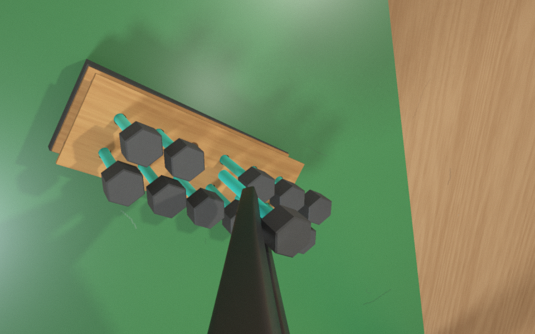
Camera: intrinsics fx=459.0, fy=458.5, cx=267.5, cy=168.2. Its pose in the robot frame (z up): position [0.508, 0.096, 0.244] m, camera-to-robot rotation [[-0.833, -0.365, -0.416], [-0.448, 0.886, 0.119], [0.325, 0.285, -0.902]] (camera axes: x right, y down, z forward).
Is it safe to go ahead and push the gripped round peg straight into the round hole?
Yes. It's lined up and straight, so slide it straight in.

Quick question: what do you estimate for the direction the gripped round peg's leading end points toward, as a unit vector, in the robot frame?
[0.20, 0.00, -0.98]

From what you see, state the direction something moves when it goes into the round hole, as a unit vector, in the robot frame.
[0.20, 0.00, -0.98]

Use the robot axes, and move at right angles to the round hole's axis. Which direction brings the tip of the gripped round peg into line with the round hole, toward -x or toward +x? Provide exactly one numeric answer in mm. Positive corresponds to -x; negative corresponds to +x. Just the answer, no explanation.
0.1

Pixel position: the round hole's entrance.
[193, 147]

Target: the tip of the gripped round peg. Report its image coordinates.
[222, 174]

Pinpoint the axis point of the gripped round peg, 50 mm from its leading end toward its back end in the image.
[284, 229]

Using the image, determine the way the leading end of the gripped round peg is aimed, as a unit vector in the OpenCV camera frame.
[-0.48, -0.35, 0.80]

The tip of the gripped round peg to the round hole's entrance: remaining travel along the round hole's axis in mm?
35.3 mm

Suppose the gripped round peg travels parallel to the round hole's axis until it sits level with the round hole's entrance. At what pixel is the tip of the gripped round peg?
[192, 147]
